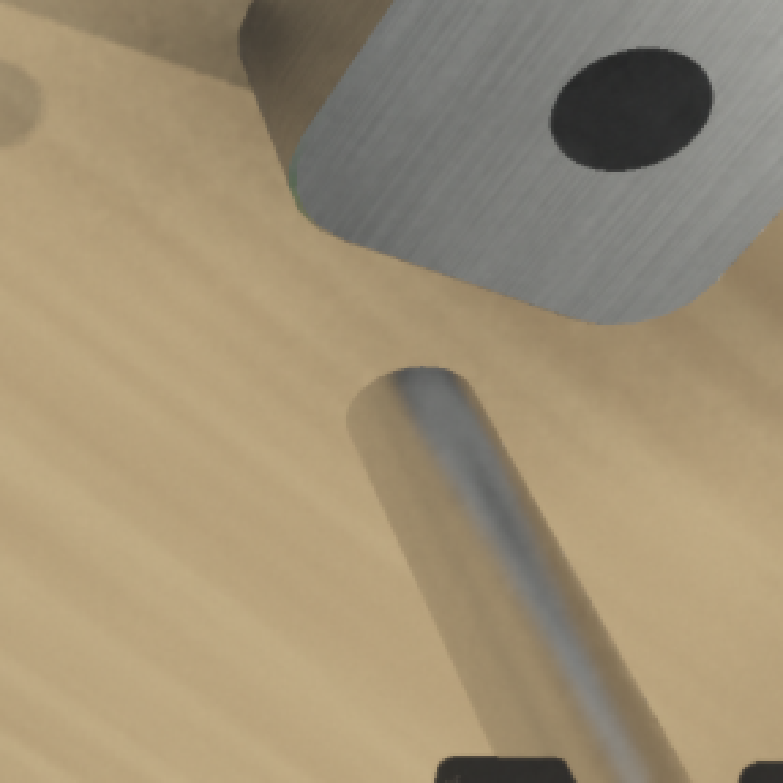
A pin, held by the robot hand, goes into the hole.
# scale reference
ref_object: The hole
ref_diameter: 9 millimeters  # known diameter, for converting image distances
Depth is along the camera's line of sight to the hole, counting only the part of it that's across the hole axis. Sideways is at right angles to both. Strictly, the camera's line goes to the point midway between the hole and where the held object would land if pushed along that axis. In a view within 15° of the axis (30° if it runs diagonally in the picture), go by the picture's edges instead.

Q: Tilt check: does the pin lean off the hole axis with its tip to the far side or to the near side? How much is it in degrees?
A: near side, 3°

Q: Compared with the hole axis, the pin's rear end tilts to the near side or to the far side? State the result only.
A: far side

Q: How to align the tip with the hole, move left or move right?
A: right

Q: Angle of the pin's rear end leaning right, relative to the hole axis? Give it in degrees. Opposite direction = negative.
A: +3

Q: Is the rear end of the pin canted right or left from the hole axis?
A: right

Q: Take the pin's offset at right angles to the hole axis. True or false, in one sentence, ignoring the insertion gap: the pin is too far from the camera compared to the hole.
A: True, it is too far from the camera.

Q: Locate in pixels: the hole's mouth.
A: [630, 111]

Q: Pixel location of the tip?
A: [411, 412]

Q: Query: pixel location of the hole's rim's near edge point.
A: [604, 56]

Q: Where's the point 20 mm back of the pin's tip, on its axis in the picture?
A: [549, 689]

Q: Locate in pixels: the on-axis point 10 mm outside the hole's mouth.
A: [708, 217]

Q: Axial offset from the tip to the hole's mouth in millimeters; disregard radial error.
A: 4 mm

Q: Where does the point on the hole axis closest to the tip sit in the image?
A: [656, 146]

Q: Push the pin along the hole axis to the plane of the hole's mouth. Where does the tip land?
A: [395, 374]
